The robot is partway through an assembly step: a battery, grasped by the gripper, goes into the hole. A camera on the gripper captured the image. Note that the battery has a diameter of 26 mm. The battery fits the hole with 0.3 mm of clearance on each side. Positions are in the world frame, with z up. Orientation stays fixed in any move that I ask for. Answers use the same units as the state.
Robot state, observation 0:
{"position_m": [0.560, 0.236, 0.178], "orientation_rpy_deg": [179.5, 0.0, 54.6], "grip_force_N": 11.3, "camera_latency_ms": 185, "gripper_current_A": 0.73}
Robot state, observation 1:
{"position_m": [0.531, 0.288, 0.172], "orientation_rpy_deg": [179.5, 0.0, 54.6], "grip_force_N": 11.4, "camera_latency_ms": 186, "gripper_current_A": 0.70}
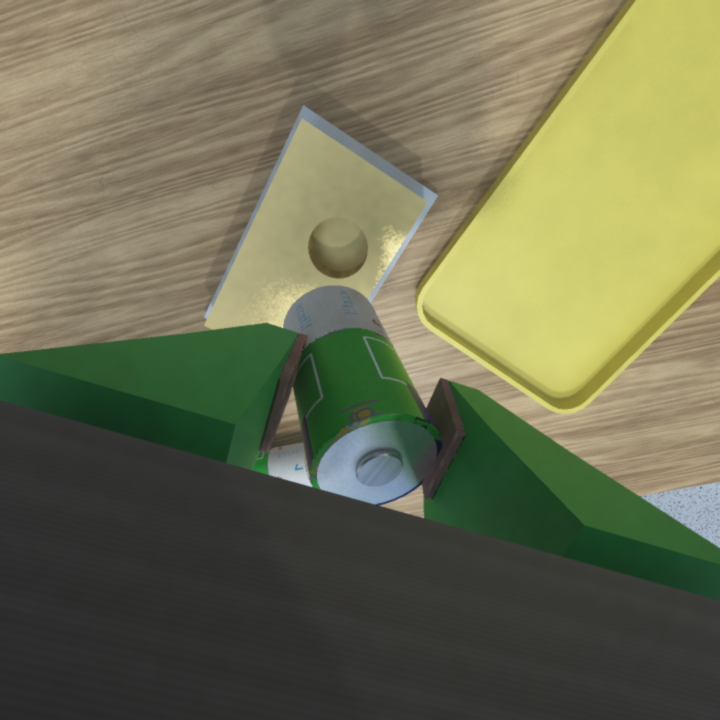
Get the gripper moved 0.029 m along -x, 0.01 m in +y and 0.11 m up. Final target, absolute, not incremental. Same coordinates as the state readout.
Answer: [0.502, 0.298, 0.282]
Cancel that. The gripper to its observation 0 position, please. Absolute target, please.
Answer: [0.560, 0.236, 0.178]
